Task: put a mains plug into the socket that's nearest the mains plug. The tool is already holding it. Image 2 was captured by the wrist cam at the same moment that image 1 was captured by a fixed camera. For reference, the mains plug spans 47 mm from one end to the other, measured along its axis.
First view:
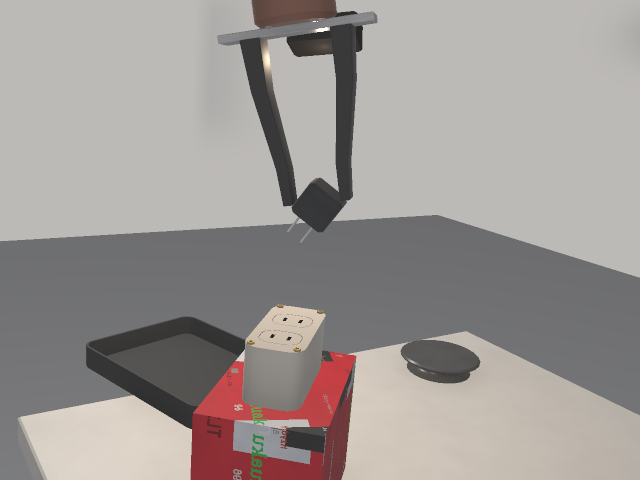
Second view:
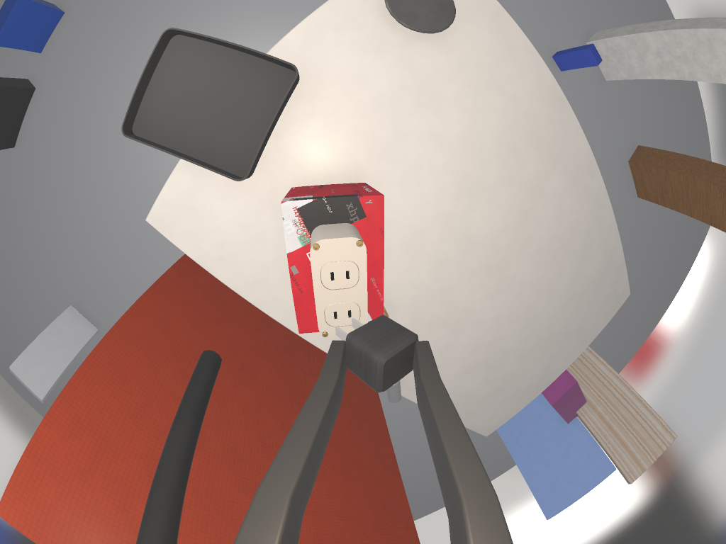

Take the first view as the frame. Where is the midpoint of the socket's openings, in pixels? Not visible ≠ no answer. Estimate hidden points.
(292, 320)
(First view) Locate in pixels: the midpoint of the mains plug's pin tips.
(294, 236)
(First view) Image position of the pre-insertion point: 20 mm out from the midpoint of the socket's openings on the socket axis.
(294, 296)
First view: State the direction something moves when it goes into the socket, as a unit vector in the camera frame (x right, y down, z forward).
[-0.08, 0.97, 0.25]
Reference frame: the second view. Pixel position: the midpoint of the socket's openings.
(340, 275)
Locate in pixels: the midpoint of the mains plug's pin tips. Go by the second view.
(344, 326)
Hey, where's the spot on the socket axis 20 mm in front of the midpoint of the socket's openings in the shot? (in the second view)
(342, 286)
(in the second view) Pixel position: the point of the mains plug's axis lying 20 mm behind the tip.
(366, 342)
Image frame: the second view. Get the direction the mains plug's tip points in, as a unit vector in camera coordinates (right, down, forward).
[-0.66, -0.33, 0.67]
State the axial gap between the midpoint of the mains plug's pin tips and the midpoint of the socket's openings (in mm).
69
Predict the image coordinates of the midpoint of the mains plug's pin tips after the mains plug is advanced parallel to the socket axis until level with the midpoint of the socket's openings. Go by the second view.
(336, 278)
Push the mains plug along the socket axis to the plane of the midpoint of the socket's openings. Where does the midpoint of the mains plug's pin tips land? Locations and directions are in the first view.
(288, 320)
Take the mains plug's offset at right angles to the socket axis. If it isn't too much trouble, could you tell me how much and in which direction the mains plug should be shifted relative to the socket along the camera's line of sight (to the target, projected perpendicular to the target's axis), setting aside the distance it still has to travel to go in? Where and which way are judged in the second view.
2 mm toward the camera
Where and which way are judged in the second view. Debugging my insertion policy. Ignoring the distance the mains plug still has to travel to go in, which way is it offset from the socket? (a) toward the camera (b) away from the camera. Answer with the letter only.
b
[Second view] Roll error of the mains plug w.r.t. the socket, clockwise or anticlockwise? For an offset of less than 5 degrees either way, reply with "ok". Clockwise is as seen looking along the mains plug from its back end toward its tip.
ok
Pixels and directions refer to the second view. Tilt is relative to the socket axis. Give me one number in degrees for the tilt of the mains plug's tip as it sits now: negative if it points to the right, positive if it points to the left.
+32.4°
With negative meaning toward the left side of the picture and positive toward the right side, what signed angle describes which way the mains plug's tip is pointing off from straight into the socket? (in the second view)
-32.4°
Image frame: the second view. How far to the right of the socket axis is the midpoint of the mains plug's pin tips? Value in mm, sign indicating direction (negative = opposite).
-3
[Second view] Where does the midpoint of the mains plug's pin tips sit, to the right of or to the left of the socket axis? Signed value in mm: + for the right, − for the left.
-3
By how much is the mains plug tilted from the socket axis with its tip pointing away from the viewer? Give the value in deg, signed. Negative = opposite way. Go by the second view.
-6.4
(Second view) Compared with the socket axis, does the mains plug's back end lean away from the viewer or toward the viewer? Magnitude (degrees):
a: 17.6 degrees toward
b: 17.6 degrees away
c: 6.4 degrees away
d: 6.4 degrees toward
c
